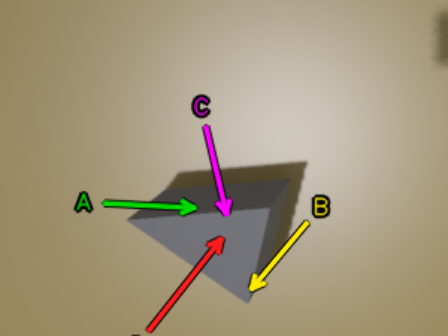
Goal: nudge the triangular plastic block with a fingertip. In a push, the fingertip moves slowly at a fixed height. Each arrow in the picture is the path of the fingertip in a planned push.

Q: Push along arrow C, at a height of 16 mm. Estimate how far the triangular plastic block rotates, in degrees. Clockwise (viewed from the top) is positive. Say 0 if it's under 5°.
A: 0
